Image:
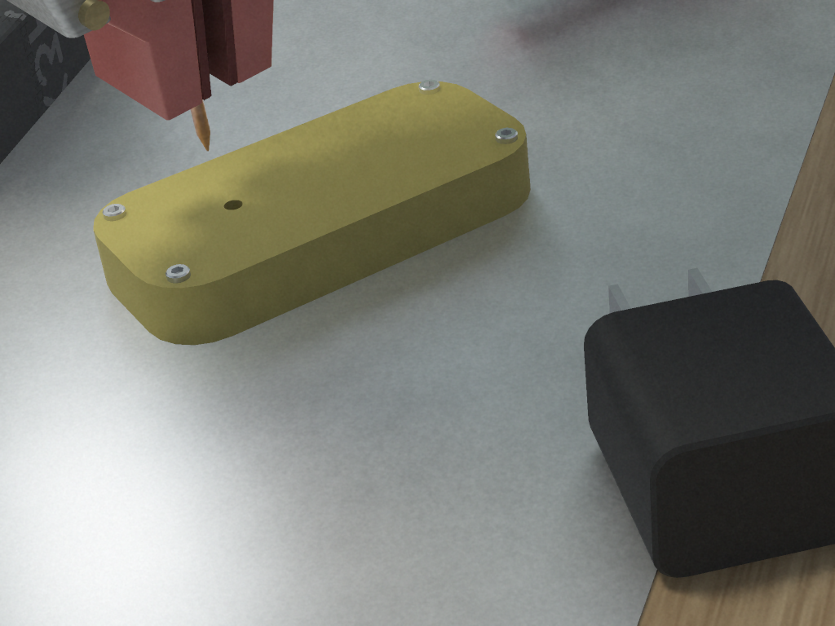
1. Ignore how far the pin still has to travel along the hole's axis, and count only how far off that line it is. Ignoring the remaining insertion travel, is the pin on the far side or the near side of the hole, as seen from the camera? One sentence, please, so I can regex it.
It is on the far side.

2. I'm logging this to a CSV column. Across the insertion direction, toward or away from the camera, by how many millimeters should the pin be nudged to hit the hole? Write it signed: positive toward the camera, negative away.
1.2

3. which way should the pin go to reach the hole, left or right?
right

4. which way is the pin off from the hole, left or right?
left

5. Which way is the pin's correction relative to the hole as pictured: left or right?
Right

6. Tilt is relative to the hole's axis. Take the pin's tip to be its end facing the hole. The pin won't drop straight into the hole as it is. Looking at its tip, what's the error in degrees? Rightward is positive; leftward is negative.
+2°

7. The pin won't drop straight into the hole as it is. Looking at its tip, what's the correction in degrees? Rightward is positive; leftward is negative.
-2°

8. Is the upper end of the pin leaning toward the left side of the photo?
Yes
